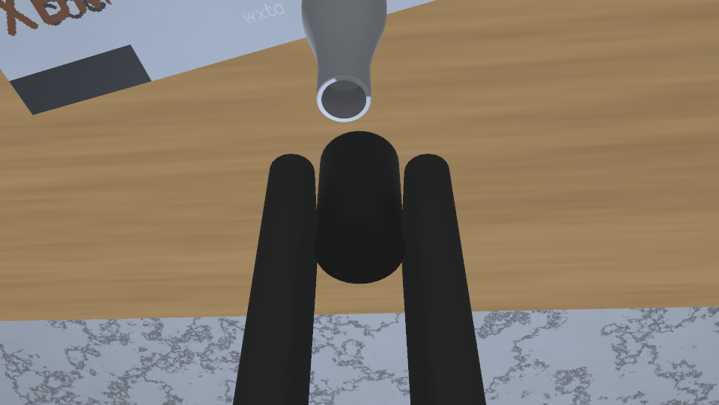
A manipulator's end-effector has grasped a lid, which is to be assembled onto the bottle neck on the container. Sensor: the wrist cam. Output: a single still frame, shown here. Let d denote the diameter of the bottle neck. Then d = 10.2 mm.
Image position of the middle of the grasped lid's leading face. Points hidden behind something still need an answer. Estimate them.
(359, 163)

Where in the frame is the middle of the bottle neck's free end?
(343, 99)

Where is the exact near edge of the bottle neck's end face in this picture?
(343, 76)

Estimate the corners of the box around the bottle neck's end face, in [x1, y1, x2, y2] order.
[316, 76, 371, 122]

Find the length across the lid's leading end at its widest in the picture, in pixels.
79 px

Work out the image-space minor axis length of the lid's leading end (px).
65 px

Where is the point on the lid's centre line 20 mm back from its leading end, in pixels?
(359, 234)

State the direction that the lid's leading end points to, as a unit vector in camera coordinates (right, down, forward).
[0.00, -0.59, 0.80]

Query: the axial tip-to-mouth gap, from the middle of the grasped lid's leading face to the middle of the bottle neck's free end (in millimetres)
12.6 mm

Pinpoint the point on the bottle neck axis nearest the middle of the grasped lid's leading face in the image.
(343, 139)

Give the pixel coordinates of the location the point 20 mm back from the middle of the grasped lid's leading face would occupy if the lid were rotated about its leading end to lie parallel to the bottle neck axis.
(361, 240)

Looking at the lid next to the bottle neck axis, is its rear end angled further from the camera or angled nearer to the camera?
nearer

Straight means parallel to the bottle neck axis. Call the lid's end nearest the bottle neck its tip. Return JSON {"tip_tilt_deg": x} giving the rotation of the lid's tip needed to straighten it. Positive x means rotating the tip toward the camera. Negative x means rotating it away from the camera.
{"tip_tilt_deg": 3.6}

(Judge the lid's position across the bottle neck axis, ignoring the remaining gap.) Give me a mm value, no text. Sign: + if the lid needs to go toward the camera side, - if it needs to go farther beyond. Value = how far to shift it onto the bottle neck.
5.3

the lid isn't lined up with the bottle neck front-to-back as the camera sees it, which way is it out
back, away from the camera

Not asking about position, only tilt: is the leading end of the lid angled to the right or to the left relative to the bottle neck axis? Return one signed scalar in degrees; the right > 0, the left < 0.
0.7
